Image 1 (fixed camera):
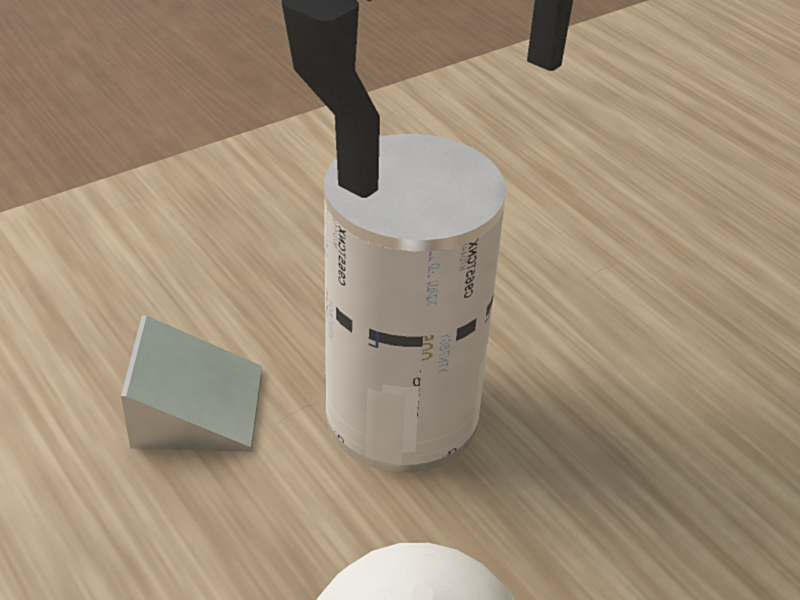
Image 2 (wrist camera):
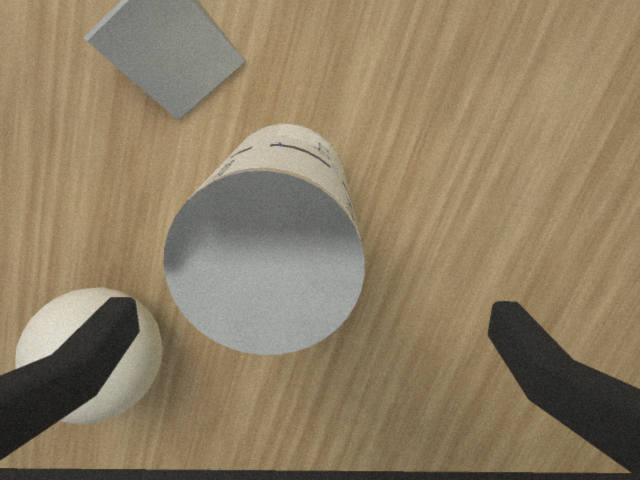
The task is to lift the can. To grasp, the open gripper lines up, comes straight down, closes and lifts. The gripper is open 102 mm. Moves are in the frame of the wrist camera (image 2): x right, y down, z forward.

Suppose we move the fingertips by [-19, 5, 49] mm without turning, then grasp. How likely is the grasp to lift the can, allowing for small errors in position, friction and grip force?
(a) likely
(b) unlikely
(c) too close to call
b
